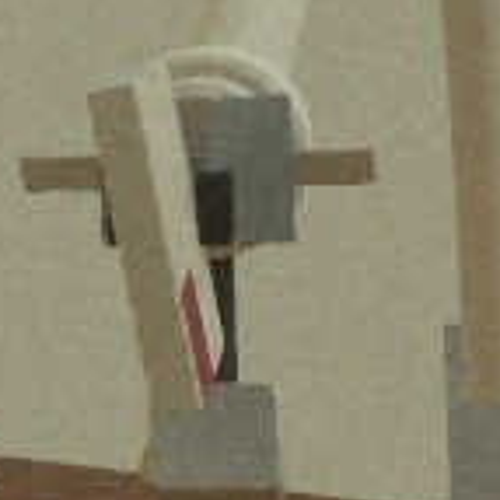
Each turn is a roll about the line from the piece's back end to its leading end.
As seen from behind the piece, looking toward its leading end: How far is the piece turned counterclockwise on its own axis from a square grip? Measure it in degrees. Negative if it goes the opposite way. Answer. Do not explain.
-9
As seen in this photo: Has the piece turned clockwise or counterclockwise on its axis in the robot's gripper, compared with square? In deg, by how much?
counterclockwise, 9°
